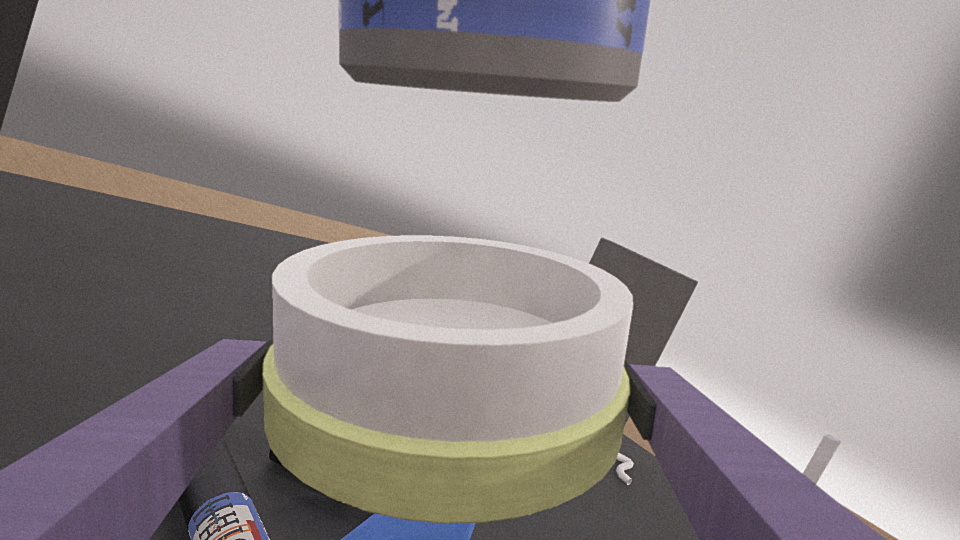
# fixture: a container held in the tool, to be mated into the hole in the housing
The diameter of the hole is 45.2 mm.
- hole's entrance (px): (455, 275)
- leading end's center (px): (487, 91)
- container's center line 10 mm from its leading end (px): (493, 11)
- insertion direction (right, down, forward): [-0.08, 0.96, 0.28]
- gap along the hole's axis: 28 mm
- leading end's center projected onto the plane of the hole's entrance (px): (472, 287)
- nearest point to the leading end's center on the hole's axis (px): (468, 90)
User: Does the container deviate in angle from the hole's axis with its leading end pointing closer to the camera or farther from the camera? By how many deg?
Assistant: farther, 1°
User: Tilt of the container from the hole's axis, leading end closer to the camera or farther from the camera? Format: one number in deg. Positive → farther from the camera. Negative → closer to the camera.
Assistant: 1
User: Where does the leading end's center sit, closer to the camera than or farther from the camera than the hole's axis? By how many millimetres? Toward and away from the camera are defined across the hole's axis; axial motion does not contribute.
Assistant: closer, 6 mm
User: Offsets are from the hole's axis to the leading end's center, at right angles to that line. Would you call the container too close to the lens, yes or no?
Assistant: Yes
